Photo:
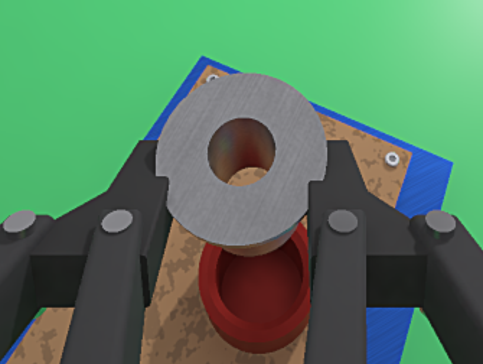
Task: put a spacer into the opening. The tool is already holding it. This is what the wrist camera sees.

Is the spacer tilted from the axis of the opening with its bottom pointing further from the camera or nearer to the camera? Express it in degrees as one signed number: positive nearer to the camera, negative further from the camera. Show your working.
Bottom at (251, 196)
20 mm back along its center line: (244, 164)
If it were straight, that would be at (247, 156)
The difference has a component of 7.2 px nearer to the camera
At about 4.98 px/mm, that's 7.2 / 4.98 = 1.4 mm
Its tail end leans asin(1.4 / 20) = 4° that way, so its bottom points further from the camera
Final answer: -4
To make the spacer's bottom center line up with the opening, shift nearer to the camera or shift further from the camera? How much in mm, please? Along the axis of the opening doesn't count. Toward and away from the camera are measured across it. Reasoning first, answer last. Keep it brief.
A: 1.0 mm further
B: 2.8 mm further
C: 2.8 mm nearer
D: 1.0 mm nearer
Bottom at (251, 196), opening at (259, 268)
Gap along the axis ≈ 42.0 mm
Pushed straight in, it lands at (258, 257)
Its miss has a component of 11.2 px further from the camera
Scale that way ≈ 4.06 px/mm
Offset = 11.2 / 4.06 = 2.8 mm
Final answer: C
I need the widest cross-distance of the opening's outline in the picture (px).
100
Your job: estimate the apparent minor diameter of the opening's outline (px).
88
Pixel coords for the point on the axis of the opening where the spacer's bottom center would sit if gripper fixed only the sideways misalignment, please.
(252, 209)
